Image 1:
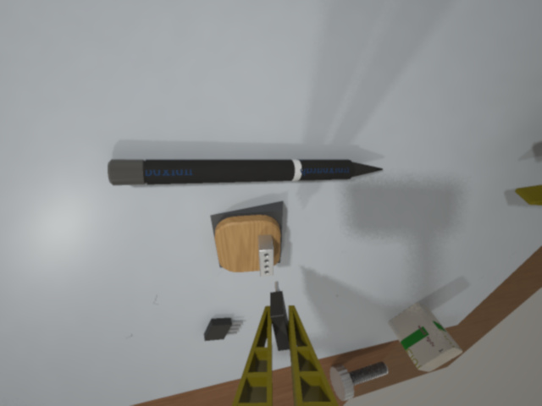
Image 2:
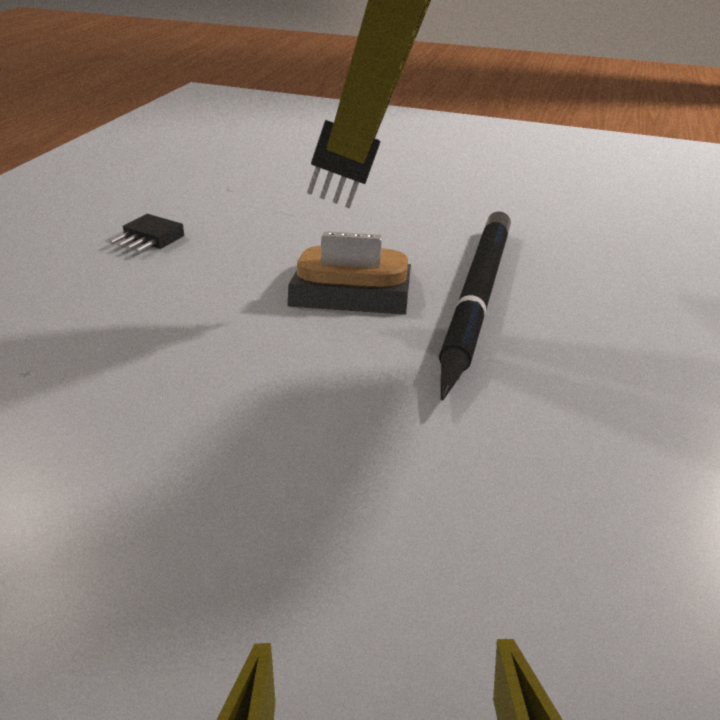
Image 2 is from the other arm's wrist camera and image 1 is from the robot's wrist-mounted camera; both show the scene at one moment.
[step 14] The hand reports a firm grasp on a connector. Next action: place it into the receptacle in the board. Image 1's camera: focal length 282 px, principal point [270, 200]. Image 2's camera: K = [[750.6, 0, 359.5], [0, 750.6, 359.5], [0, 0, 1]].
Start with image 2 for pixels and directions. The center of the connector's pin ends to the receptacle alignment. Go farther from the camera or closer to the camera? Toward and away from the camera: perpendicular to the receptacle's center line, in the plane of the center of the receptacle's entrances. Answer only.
Farther
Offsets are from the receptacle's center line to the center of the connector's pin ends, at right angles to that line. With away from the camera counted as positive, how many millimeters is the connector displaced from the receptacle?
-4.4 mm
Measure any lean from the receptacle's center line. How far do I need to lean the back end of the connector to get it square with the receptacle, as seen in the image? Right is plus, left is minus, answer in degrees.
-18°
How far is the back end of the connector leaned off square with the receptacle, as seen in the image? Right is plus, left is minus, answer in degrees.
18°
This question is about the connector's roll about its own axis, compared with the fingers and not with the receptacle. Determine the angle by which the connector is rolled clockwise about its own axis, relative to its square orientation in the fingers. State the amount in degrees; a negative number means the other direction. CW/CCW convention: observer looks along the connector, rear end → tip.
-9
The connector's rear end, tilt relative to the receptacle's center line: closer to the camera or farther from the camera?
Farther
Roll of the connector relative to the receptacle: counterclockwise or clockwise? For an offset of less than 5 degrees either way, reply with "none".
Counterclockwise
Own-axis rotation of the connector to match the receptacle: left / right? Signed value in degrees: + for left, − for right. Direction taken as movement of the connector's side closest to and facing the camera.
9
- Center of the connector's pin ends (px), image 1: [279, 293]
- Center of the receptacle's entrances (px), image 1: [266, 264]
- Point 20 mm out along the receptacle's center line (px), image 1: [270, 295]
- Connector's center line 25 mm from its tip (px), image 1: [280, 330]
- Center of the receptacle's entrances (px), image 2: [352, 235]
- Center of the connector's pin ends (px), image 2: [328, 200]
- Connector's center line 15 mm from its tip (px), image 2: [341, 162]
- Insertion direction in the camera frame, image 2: [-0.04, 0.92, 0.39]
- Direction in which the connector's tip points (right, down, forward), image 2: [-0.34, 0.89, 0.31]
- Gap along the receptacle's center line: 13.8 mm
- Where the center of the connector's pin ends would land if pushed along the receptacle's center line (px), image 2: [327, 236]
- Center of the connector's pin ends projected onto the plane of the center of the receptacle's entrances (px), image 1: [276, 272]
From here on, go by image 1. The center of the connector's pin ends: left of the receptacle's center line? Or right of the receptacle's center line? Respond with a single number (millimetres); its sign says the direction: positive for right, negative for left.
4.7
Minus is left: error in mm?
4.7 mm
